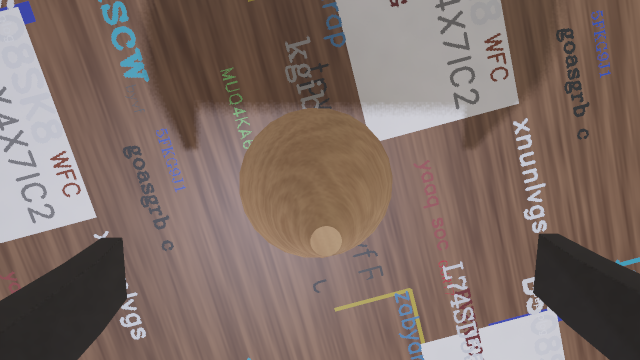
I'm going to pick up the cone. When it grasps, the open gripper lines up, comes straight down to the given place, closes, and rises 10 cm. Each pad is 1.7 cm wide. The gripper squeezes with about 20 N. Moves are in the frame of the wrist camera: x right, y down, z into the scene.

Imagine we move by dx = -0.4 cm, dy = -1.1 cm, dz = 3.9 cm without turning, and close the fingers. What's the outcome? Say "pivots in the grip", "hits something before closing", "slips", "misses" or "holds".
holds
